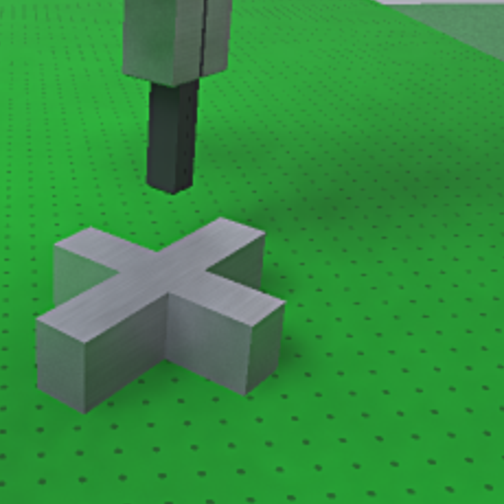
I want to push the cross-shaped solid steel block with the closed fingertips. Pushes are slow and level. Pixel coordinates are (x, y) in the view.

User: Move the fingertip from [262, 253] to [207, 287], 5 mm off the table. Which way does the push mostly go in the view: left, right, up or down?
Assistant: left

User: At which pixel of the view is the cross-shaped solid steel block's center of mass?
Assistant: [160, 304]

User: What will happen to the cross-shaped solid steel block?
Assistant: It slides along with almost no turn.
